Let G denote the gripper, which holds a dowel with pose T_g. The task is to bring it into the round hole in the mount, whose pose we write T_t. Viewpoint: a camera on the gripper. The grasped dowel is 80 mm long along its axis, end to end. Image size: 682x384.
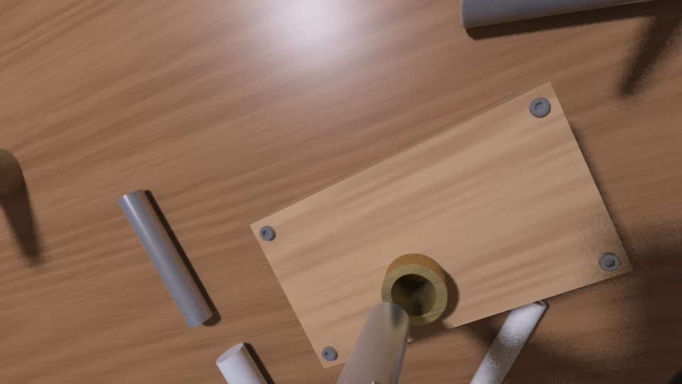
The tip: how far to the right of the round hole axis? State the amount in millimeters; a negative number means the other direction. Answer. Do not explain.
-6
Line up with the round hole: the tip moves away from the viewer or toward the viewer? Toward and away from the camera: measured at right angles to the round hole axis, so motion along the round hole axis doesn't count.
toward
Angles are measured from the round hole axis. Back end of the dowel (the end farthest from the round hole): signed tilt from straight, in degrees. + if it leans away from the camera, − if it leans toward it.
-5°
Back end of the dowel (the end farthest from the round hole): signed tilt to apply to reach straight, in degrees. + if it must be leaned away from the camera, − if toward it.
5°
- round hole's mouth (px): (413, 295)
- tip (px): (388, 323)
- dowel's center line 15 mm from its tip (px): (381, 346)
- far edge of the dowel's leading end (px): (384, 343)
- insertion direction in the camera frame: [0.24, -0.19, 0.95]
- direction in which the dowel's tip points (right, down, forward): [0.26, -0.11, 0.96]
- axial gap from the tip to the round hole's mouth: 7 mm
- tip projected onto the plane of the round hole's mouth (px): (391, 311)
